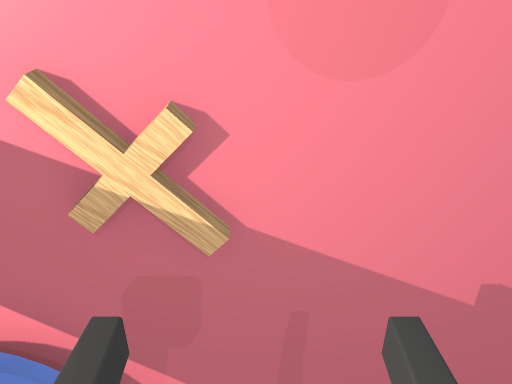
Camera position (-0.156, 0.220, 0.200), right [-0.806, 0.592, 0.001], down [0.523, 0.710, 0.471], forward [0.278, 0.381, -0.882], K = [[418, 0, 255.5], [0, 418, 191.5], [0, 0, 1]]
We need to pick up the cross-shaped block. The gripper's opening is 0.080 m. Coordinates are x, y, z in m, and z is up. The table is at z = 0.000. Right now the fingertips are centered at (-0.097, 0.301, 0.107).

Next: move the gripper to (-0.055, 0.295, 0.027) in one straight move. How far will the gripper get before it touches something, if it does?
All the way

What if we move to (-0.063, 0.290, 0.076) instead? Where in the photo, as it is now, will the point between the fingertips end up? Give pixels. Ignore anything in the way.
(167, 296)

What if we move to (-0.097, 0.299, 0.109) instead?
(252, 339)
